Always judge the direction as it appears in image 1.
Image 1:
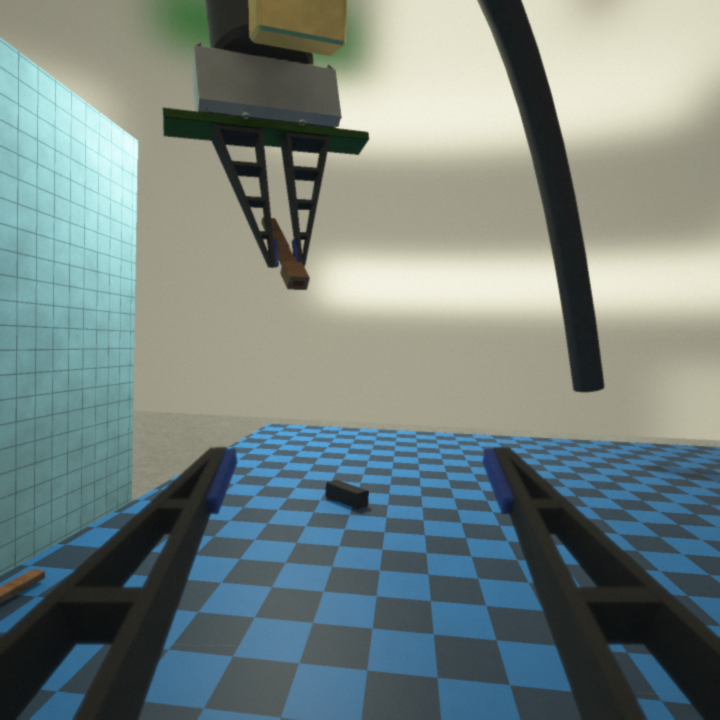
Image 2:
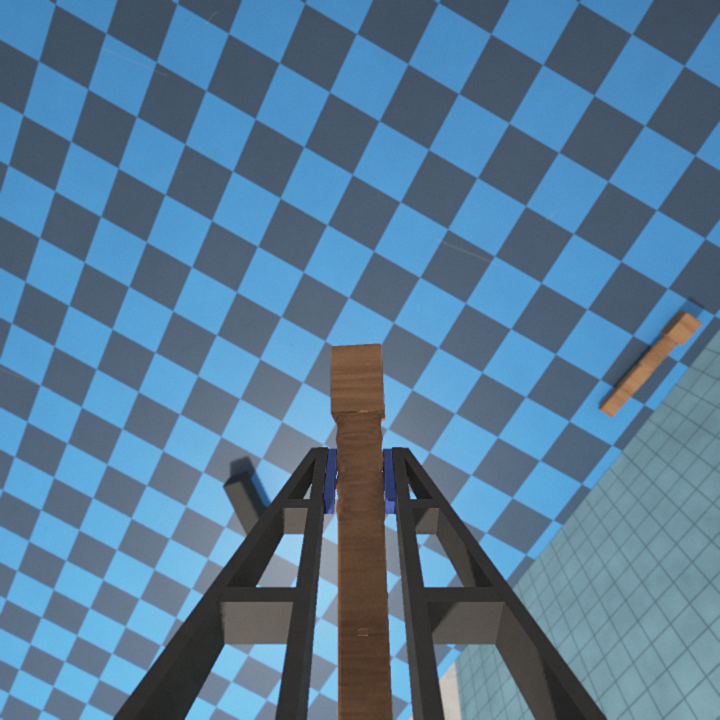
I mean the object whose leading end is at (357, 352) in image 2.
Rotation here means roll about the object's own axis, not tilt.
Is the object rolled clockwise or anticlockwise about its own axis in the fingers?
Clockwise
